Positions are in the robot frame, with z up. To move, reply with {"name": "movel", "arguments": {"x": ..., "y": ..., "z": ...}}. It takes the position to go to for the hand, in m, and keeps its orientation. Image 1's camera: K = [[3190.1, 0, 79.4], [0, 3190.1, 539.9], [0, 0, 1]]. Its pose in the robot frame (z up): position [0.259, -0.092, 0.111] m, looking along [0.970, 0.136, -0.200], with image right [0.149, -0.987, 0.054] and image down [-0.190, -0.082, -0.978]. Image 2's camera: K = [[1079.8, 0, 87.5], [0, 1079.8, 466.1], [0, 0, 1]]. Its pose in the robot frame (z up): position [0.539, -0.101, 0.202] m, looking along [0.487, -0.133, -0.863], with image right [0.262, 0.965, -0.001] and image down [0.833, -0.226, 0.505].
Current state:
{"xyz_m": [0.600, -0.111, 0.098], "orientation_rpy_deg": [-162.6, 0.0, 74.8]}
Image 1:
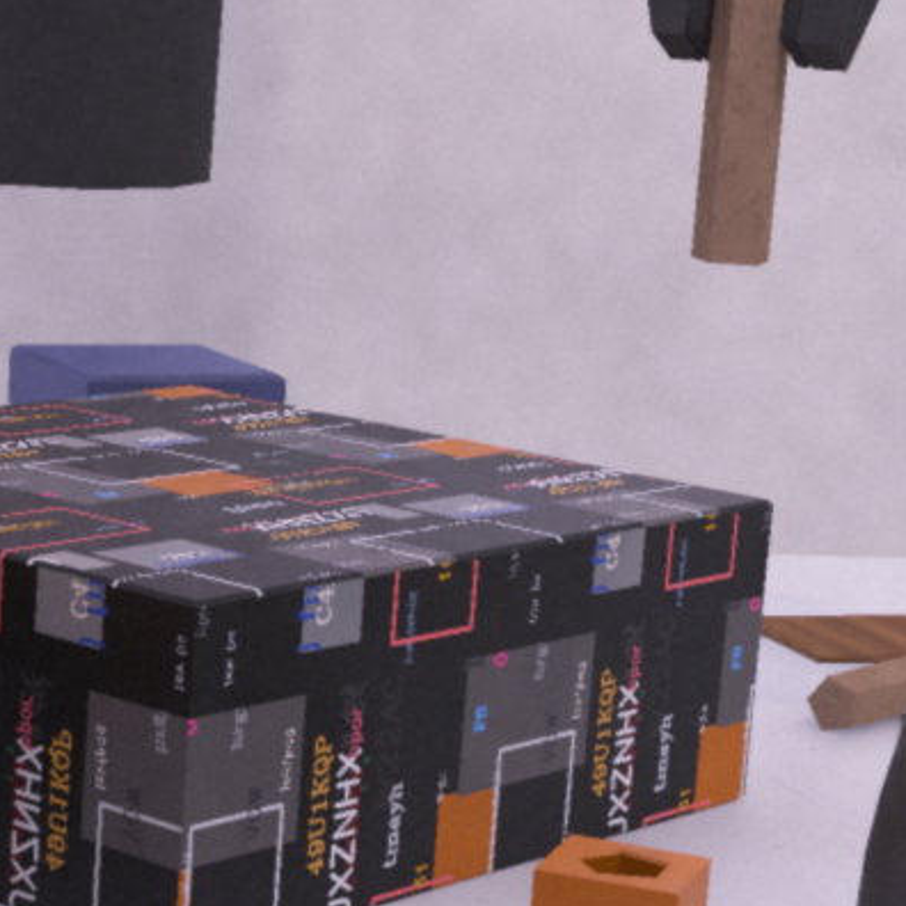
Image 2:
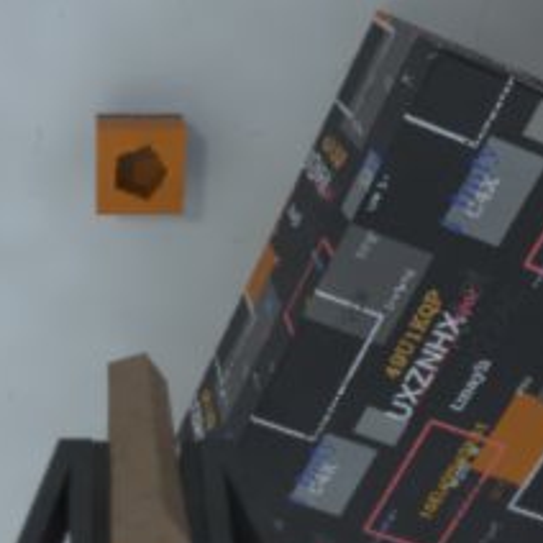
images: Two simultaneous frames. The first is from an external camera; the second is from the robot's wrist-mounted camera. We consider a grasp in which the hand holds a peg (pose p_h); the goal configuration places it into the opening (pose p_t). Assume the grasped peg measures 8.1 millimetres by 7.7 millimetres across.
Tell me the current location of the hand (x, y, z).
[0.600, -0.111, 0.098]

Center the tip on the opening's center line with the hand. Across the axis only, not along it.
{"name": "movel", "arguments": {"x": 0.592, "y": -0.105, "z": 0.098}}

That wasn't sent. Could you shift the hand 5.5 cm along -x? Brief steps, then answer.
Now at [0.600, -0.111, 0.098]
Move by [-0.055, 0.000, 0.000]
x: 0.600 - 0.055 = 0.545
y: -0.111 + 0.000 = -0.111
z: 0.098 + 0.000 = 0.098
Final answer: {"name": "movel", "arguments": {"x": 0.545, "y": -0.111, "z": 0.098}}
